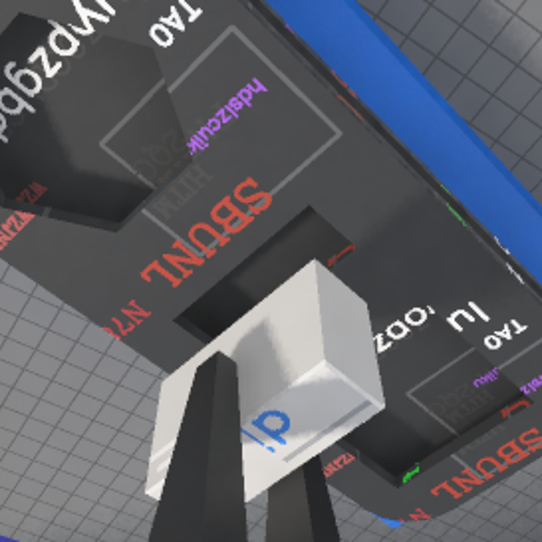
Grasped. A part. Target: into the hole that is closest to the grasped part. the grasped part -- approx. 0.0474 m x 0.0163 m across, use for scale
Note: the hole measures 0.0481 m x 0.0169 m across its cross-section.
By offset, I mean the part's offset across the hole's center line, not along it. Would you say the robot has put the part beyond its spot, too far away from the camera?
No
